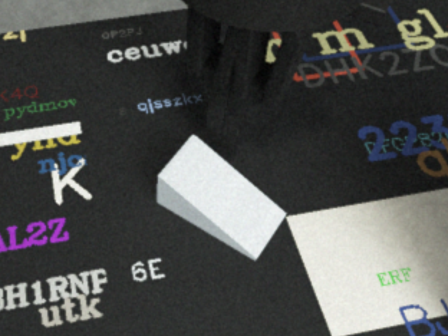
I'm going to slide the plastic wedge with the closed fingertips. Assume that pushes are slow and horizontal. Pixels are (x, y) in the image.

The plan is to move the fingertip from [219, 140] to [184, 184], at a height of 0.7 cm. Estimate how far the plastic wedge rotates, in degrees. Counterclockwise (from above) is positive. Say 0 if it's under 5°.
35

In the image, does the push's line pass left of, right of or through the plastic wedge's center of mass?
Left of it

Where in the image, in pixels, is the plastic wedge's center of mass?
[209, 193]

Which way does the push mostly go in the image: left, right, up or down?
down
